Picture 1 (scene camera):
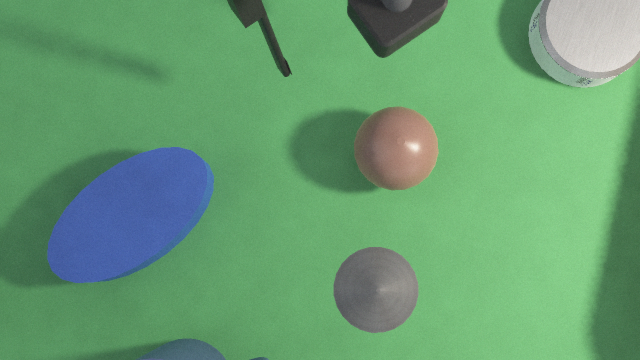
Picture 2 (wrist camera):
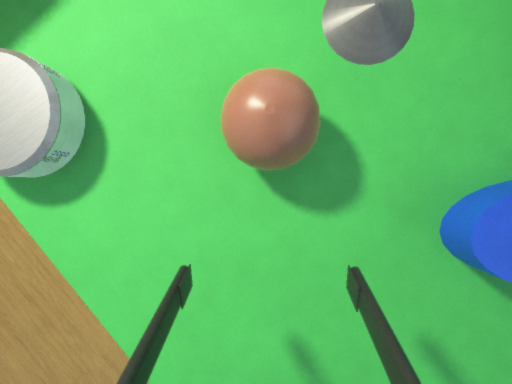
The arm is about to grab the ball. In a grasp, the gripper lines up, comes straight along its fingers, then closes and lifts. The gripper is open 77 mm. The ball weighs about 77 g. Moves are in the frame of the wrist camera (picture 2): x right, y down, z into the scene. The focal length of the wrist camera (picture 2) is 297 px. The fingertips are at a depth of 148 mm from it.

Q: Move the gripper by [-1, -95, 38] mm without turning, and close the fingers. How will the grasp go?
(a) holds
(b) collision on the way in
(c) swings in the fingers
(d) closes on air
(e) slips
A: a

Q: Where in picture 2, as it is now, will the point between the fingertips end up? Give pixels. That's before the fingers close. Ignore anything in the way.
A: [264, 106]

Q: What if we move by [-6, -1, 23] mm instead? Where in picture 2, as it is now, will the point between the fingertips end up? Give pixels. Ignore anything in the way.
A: [256, 263]

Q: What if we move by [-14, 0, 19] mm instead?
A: [242, 266]

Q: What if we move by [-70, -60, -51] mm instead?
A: [57, 135]

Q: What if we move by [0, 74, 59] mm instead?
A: [264, 357]

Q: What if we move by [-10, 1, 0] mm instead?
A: [249, 277]

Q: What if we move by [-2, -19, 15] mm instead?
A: [263, 233]

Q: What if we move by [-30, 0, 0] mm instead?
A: [207, 275]
